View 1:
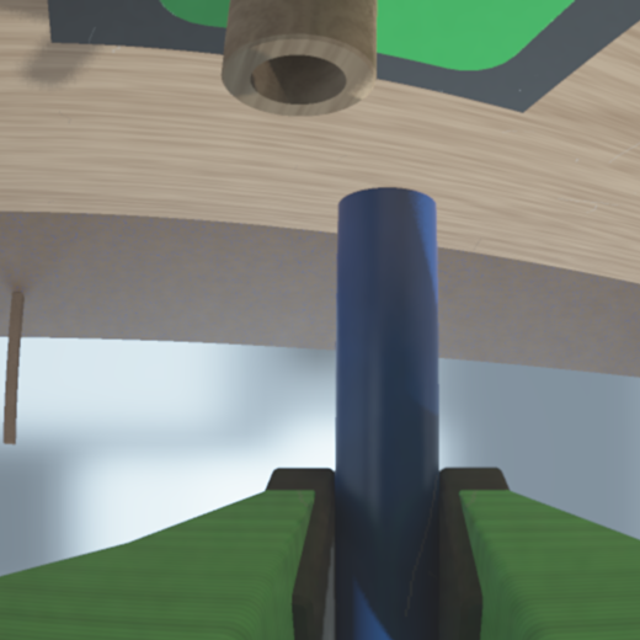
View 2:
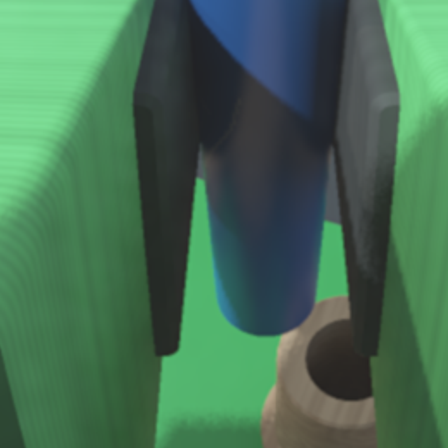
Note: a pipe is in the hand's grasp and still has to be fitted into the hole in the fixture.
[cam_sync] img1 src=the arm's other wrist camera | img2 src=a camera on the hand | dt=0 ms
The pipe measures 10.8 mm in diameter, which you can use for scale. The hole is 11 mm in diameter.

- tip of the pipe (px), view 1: [387, 206]
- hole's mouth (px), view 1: [298, 81]
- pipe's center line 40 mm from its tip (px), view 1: [387, 578]
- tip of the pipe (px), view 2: [266, 291]
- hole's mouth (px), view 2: [351, 359]
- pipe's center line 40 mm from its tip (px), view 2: [266, 67]
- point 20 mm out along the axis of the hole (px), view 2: [365, 292]
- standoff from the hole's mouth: 15.5 mm
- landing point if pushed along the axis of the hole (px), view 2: [266, 342]
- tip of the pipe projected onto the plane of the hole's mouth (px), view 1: [387, 89]

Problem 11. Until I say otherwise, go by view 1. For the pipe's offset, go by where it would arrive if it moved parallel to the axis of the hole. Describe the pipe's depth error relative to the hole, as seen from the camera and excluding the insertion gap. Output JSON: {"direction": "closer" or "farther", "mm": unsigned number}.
{"direction": "farther", "mm": 1.6}

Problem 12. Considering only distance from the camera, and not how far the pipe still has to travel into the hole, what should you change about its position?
Move it closer to the camera
